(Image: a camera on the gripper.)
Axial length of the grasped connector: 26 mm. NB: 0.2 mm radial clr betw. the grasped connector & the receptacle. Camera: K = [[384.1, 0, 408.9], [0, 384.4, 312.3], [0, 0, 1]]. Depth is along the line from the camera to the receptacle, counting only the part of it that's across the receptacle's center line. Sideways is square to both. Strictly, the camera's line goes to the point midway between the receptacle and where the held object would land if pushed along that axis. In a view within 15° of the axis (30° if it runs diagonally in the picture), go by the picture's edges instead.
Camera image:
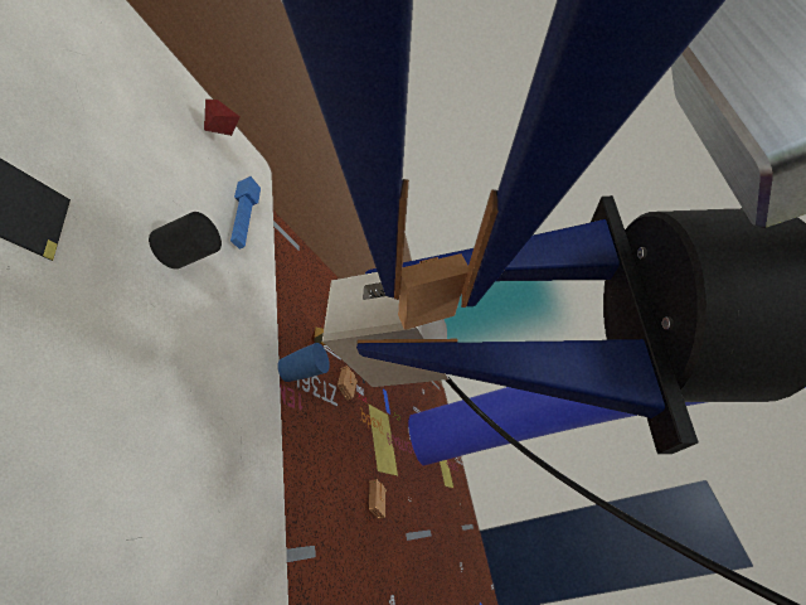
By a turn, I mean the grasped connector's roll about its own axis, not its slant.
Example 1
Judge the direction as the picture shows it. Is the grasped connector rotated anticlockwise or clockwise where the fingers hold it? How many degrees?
26° anticlockwise
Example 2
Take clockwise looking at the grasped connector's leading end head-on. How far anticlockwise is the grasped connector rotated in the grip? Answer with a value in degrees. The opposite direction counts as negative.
-26
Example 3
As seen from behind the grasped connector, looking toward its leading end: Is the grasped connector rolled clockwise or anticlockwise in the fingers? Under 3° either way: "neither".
anticlockwise
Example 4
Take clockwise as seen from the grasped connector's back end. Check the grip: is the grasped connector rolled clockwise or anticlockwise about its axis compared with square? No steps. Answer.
anticlockwise
